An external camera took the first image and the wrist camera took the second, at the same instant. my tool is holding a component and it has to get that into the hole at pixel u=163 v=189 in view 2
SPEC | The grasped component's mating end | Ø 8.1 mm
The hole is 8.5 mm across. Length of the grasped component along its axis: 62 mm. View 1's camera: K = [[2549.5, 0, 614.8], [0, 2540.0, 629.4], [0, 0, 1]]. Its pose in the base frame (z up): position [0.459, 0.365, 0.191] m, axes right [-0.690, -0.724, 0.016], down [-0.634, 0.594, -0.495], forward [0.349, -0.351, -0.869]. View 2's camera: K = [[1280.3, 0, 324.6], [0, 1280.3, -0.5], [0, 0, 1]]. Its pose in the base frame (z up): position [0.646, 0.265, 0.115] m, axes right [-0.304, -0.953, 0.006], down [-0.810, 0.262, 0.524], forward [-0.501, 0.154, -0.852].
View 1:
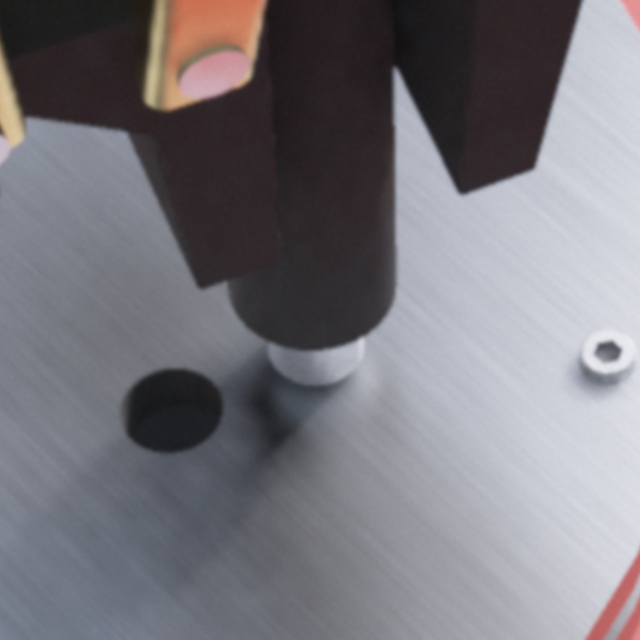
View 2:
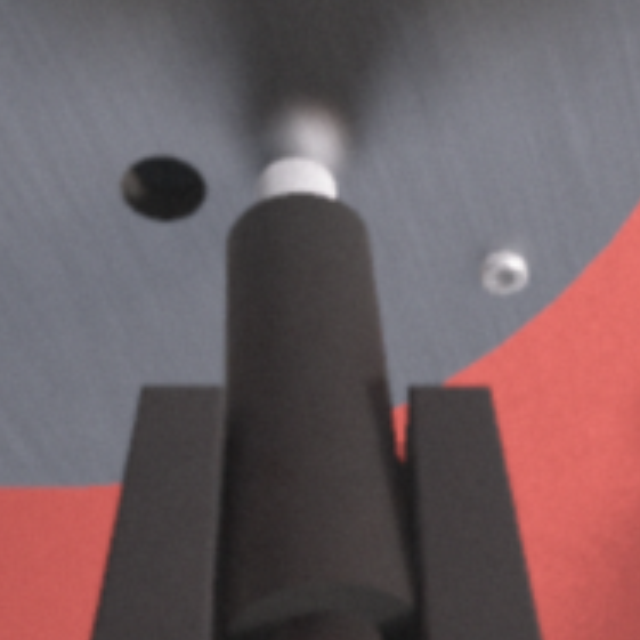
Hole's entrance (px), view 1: [171, 410]
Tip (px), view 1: [315, 349]
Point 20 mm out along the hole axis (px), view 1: [136, 262]
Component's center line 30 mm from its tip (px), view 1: [302, 105]
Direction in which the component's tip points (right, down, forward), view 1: [-0.07, 0.52, 0.85]
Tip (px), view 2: [294, 188]
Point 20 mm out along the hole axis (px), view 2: [140, 336]
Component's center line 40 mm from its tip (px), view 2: [317, 535]
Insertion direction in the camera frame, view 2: [-0.01, -0.52, 0.85]
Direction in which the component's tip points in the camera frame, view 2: [-0.06, -0.52, 0.85]
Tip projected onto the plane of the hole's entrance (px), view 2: [294, 185]
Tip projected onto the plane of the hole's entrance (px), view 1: [316, 351]
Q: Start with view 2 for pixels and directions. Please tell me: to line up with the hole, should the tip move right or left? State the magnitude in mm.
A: Left, 13.1 mm
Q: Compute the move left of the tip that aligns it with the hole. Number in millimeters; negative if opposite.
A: 13.1
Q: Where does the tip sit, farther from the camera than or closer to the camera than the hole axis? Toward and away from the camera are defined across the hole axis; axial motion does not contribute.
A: Closer
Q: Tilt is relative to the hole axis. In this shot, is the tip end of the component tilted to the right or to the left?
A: It's tilted to the left.
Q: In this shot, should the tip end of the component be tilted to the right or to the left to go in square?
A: It should be tilted to the right.
